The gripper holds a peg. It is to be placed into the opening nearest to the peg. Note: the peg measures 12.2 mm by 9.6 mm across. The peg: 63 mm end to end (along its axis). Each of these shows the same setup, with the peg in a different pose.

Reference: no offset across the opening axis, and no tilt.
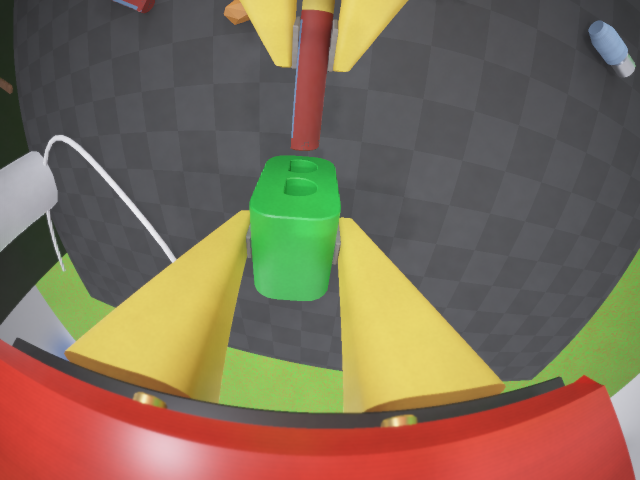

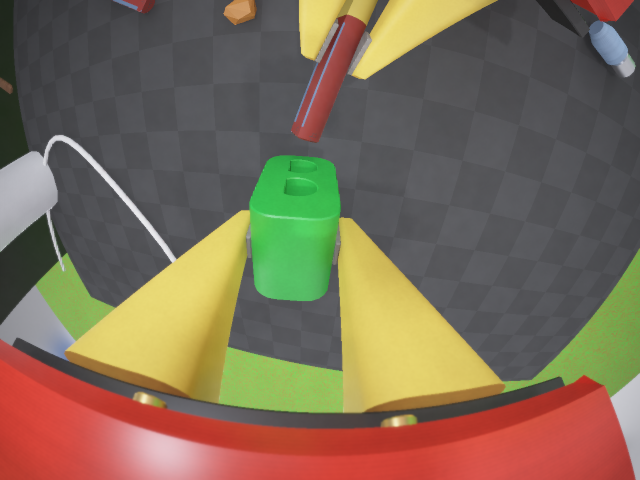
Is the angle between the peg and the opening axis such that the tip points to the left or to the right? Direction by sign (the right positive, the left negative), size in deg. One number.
-15
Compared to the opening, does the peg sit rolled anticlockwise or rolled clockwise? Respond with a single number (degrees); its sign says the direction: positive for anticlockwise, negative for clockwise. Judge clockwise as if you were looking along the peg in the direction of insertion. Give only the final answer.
+18
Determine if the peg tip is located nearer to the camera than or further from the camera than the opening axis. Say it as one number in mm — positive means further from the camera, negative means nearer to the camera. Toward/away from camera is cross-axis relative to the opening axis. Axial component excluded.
+3.2
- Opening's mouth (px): (300, 165)
